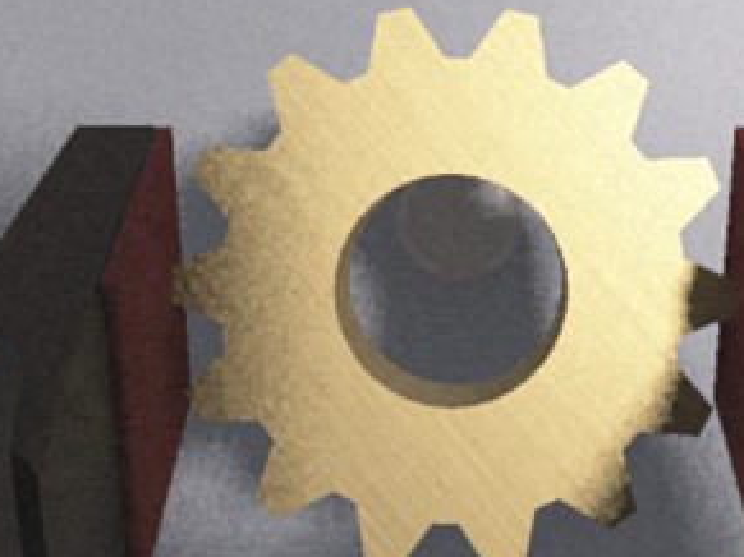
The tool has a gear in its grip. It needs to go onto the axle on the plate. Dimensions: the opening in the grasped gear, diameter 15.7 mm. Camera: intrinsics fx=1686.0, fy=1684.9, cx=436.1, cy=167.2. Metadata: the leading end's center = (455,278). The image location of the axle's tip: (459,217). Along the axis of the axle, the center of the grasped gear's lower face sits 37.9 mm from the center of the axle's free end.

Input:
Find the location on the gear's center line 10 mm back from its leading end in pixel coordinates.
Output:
(452,288)
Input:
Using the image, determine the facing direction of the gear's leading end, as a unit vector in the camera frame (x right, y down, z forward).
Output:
[0.03, 0.00, 1.00]
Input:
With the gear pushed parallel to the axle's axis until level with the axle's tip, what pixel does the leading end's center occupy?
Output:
(451,253)
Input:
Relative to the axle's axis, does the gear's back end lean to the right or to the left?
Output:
Left
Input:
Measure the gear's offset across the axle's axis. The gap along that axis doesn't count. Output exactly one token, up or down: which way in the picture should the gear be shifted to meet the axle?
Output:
up
